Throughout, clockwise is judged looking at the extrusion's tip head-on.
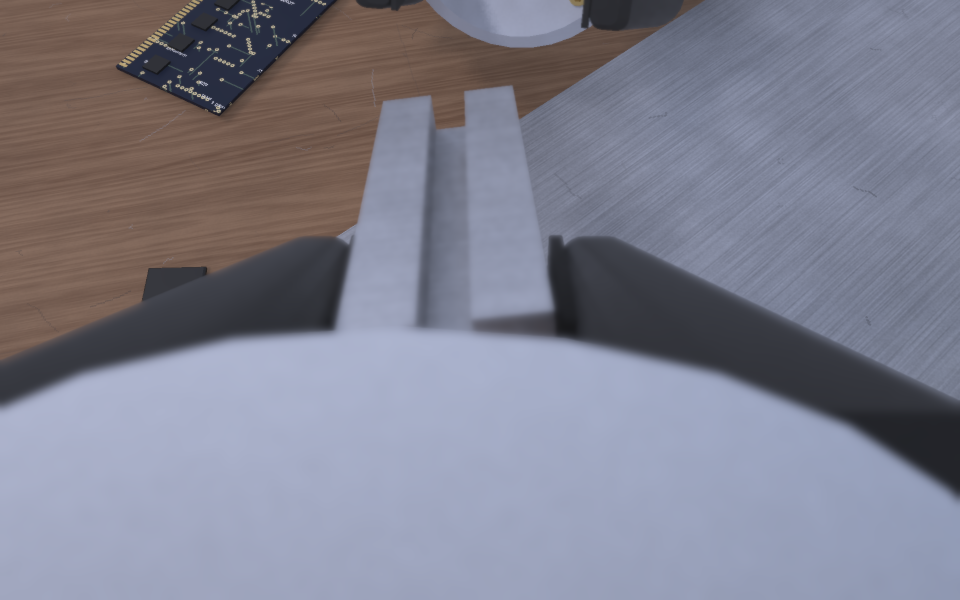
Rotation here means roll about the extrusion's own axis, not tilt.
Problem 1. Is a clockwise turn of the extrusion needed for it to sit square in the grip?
no
